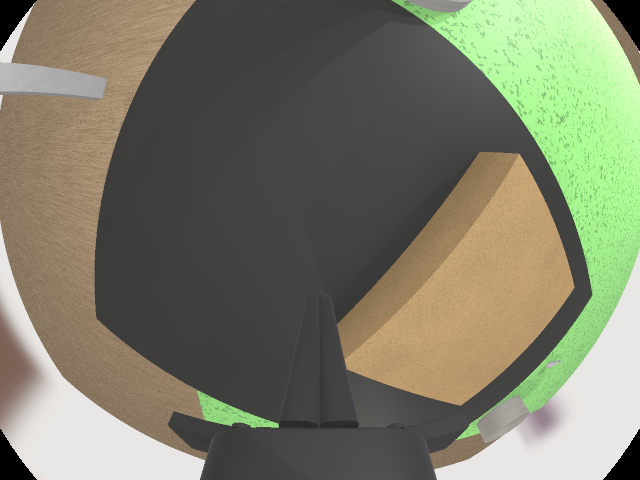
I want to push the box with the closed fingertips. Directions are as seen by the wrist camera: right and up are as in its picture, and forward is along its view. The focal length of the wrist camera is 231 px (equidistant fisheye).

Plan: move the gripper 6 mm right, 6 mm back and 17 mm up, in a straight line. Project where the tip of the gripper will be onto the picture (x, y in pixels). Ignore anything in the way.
(329, 268)

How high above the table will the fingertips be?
35 mm

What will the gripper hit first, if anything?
Nothing
